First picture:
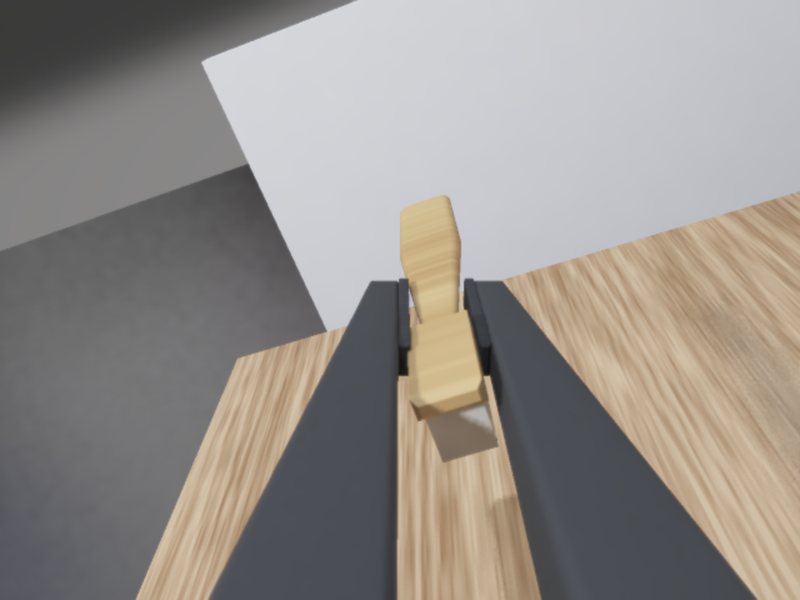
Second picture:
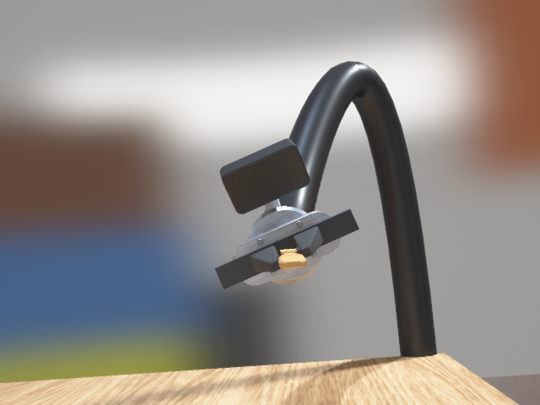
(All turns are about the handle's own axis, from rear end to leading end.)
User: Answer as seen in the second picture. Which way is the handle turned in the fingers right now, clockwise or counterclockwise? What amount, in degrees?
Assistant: Clockwise, 20°
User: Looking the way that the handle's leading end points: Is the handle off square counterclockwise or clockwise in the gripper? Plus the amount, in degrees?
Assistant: Counterclockwise, 20°
